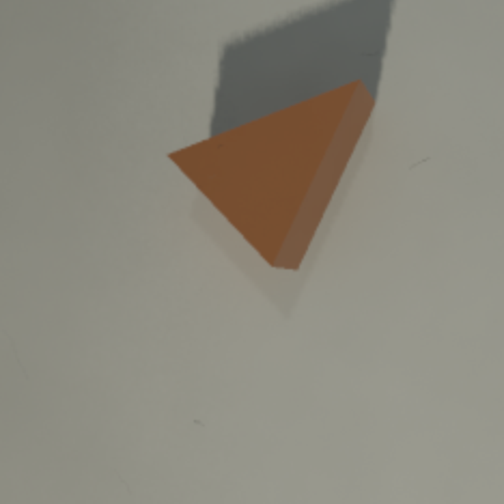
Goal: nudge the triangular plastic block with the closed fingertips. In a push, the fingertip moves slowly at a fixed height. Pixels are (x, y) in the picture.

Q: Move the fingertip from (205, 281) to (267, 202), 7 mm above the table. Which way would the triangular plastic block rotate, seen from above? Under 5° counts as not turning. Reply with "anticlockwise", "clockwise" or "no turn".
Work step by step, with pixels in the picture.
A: In the picture, it goes mostly up.
The center of mass is at (280, 174). Projected to the push's height, it's at (286, 177).
The push's line passes through the center of mass.
Pushing up, through the center of mass, slides it with almost no turn.
Answer: no turn
